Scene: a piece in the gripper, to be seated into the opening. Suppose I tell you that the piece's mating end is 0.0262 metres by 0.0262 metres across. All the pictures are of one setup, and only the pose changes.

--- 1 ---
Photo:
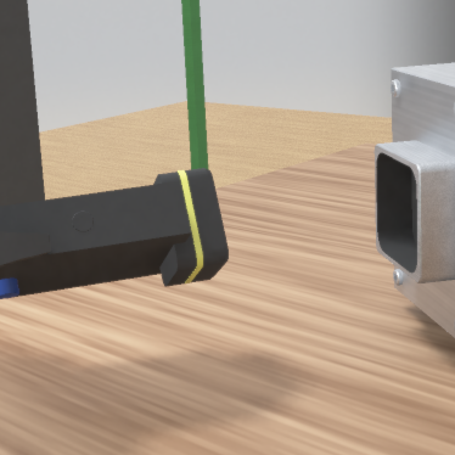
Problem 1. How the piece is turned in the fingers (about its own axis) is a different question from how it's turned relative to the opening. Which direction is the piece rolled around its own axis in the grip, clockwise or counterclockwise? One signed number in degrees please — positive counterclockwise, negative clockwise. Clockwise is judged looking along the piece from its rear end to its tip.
10

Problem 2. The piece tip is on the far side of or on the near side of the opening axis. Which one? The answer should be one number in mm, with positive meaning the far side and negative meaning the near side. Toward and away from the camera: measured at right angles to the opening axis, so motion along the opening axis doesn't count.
-2.9
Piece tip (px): [211, 224]
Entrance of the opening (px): [395, 211]
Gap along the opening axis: 53.1 mm

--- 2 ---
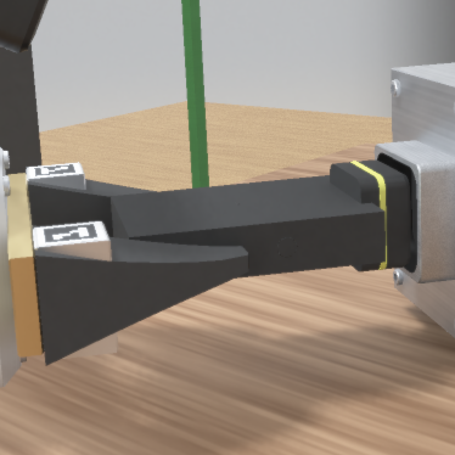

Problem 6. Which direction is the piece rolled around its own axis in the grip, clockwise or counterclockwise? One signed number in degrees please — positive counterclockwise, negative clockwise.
0

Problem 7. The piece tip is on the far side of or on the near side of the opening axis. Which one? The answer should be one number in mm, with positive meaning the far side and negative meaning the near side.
0.0
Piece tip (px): [393, 211]
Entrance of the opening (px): [395, 211]
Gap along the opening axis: 0.8 mm

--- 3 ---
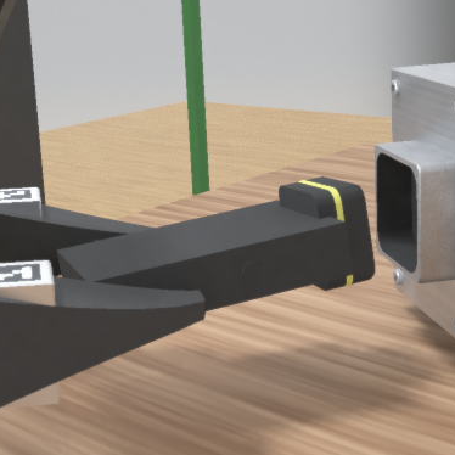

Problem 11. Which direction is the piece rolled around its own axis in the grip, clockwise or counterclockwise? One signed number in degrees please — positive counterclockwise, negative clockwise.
5

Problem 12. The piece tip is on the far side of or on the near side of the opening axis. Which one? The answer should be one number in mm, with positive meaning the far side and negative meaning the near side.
-5.4
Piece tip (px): [349, 225]
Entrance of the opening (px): [395, 211]
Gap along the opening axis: 15.7 mm

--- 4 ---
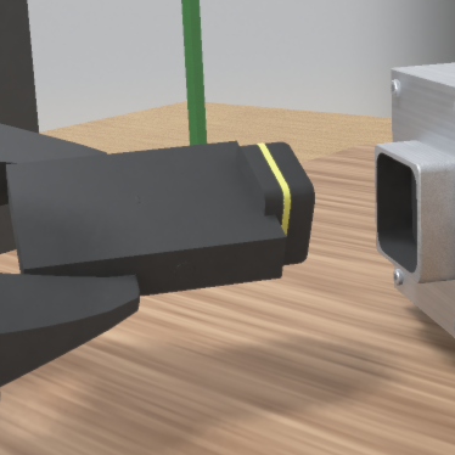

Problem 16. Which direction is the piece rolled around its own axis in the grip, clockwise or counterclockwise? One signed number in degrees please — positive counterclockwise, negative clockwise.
0

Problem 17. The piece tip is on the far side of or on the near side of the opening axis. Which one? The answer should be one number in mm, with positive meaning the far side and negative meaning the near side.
-2.2
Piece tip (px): [296, 201]
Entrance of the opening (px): [395, 211]
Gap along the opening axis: 28.8 mm

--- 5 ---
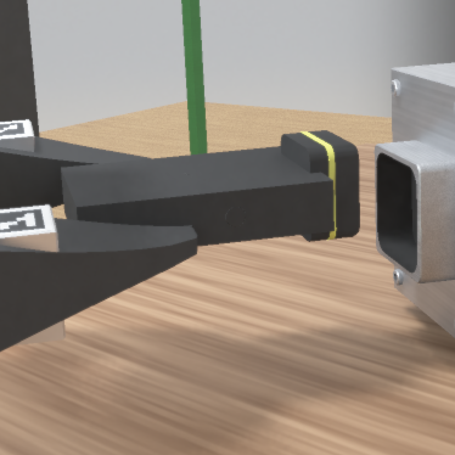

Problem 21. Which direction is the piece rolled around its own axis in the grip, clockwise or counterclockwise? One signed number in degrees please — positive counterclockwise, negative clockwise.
6

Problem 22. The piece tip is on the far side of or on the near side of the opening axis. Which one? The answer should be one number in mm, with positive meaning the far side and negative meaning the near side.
1.3
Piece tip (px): [343, 181]
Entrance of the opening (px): [395, 211]
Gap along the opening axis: 13.8 mm
